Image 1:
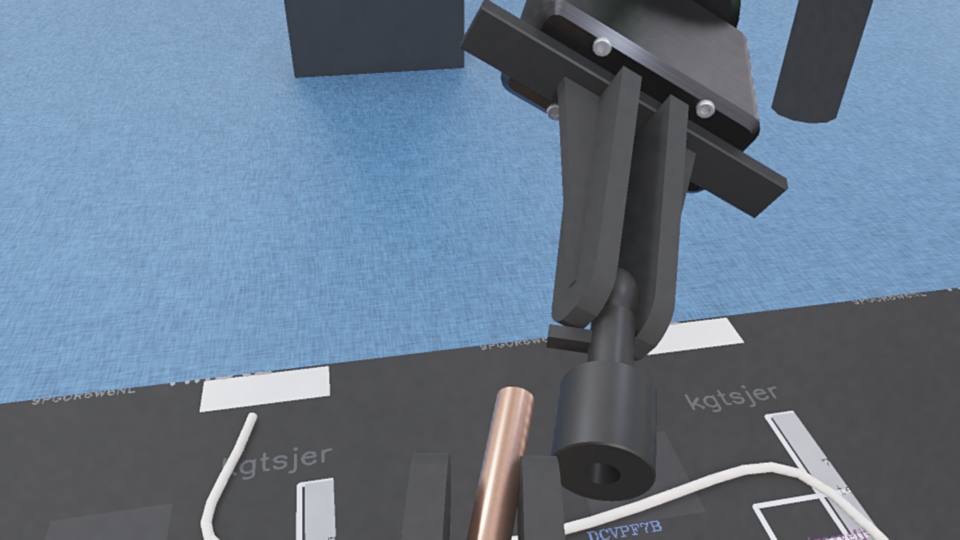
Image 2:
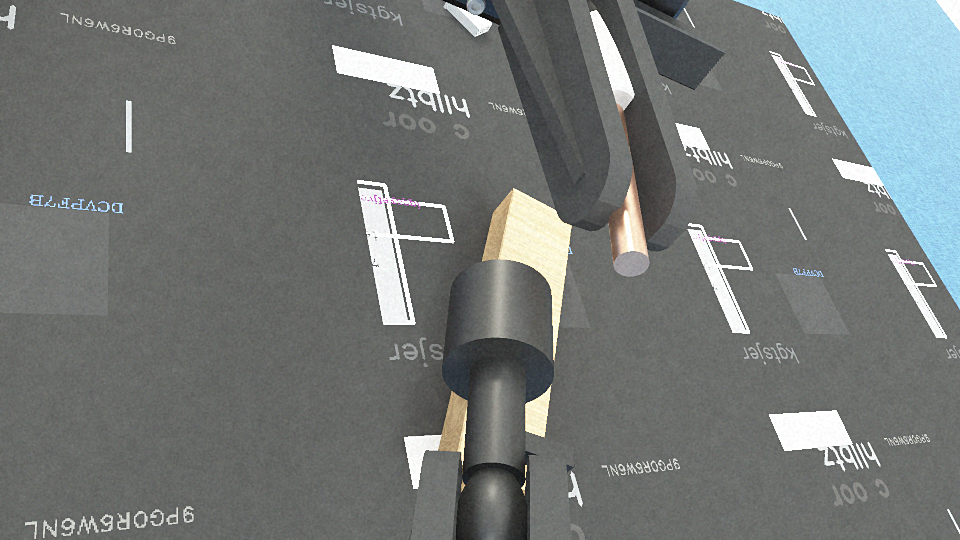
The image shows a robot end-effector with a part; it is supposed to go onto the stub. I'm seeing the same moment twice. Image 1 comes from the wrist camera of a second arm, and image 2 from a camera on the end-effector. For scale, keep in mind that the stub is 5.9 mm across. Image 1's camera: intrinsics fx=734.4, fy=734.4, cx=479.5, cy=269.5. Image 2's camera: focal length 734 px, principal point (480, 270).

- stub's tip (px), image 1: (515, 398)
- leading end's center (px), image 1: (601, 473)
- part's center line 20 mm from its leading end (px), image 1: (608, 380)
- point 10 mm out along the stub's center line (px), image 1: (525, 350)
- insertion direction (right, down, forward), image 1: [-0.19, 0.68, -0.71]
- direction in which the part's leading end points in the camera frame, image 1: [-0.18, 0.68, -0.71]
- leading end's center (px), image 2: (500, 294)
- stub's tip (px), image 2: (631, 264)
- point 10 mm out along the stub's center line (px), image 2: (637, 307)
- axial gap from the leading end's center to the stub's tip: 0.2 mm
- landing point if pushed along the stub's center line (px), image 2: (500, 294)
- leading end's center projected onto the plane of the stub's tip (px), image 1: (601, 474)

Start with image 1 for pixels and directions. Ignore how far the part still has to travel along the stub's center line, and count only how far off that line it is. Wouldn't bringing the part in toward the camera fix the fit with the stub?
Yes

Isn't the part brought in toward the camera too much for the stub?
No

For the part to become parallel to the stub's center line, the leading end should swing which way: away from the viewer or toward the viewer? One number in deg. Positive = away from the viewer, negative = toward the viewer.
0

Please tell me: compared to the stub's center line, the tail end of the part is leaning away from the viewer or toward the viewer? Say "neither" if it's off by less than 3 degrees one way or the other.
neither

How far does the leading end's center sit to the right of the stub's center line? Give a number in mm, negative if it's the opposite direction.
15.1
